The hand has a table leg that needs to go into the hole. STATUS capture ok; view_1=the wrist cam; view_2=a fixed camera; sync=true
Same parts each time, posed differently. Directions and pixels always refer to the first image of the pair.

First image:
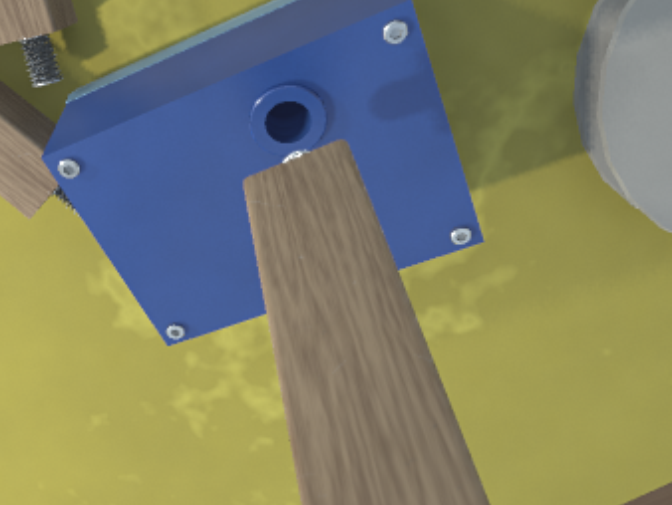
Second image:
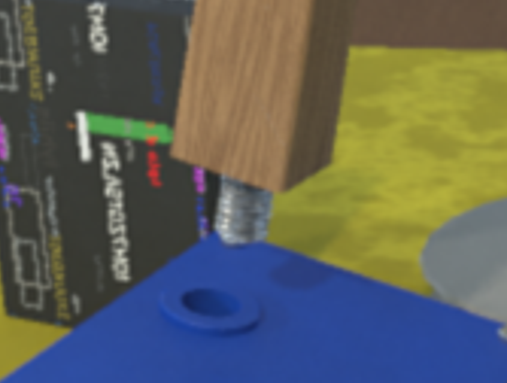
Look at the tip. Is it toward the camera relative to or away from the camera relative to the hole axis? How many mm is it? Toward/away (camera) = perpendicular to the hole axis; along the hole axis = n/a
away, 4.0 mm
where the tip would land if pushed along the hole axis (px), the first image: (295, 136)
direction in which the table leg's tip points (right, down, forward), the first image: [-0.02, -0.53, 0.85]

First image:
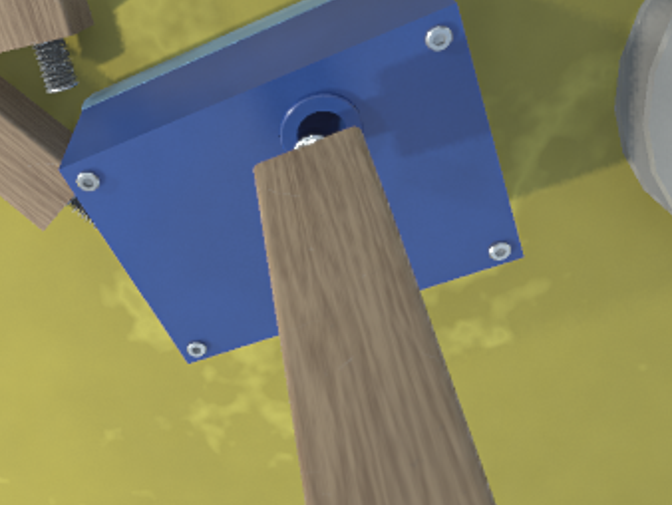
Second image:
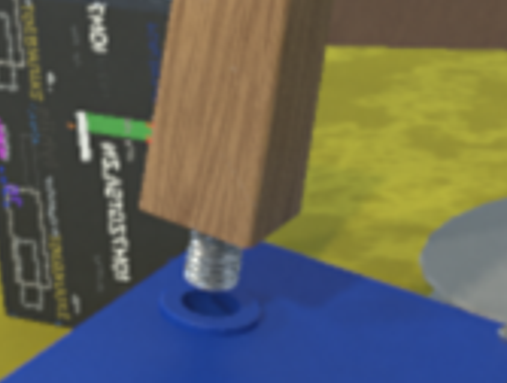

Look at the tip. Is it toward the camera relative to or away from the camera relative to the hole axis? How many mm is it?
away, 1.1 mm
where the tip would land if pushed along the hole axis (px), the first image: (310, 140)
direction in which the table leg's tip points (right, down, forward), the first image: [0.00, -0.57, 0.82]

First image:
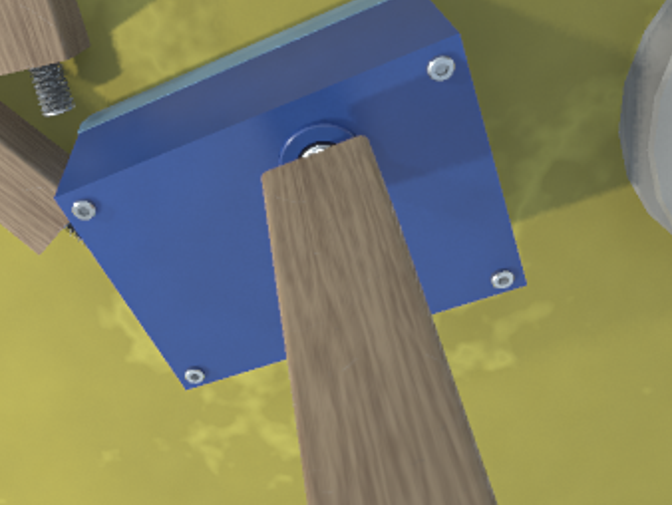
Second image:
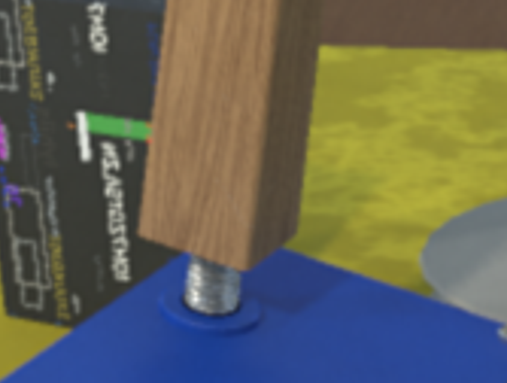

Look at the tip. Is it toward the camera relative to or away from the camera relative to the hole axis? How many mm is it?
0.0 mm
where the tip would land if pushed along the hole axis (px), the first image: (321, 163)
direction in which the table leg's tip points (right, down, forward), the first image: [0.02, -0.54, 0.84]

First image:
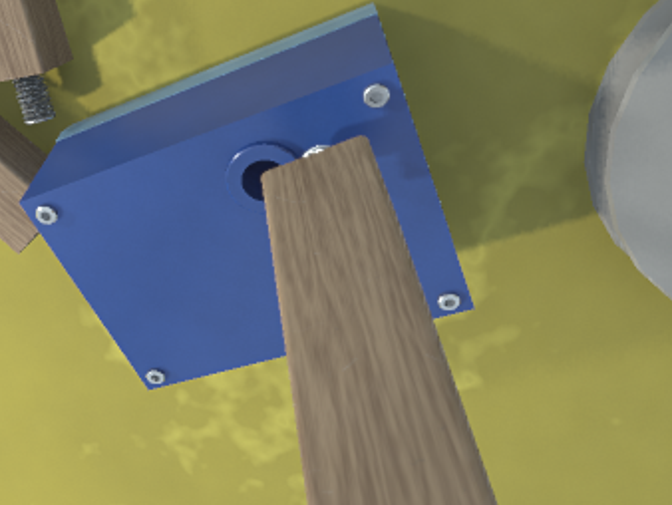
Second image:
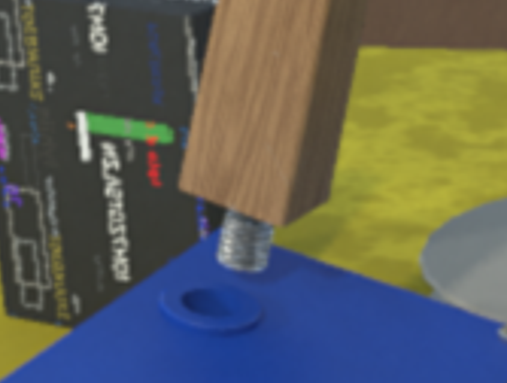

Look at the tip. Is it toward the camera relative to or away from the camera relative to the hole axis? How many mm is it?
toward, 6.2 mm
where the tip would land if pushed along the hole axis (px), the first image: (321, 157)
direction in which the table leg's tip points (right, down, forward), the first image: [0.02, -0.54, 0.84]

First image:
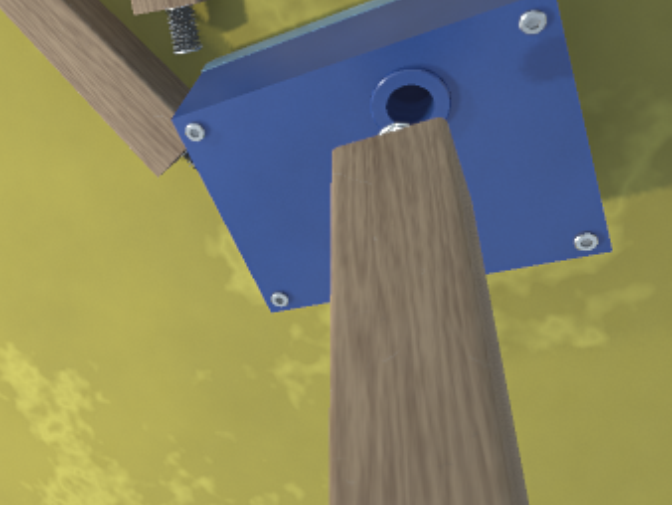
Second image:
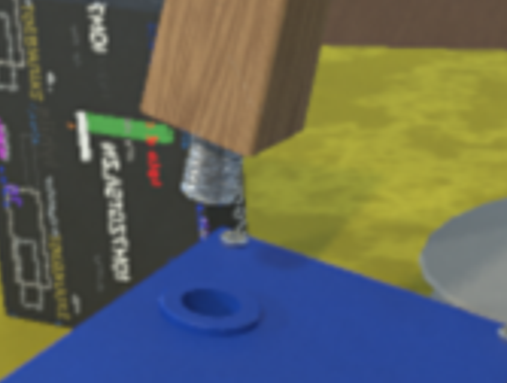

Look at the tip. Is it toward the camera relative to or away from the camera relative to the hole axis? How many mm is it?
toward, 2.0 mm
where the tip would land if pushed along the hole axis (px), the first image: (401, 98)
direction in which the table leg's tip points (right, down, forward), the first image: [0.18, -0.59, 0.79]

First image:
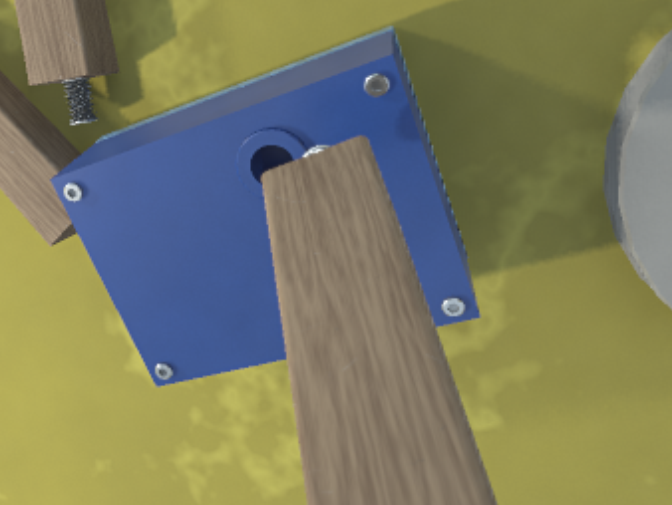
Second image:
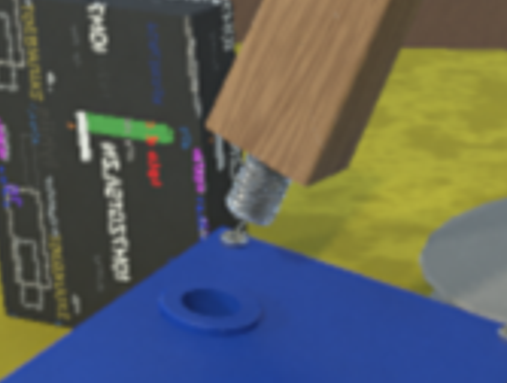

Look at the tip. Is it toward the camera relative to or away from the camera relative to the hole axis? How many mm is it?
toward, 10.0 mm
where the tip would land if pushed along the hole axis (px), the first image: (326, 144)
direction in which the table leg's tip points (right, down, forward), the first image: [0.02, -0.54, 0.84]
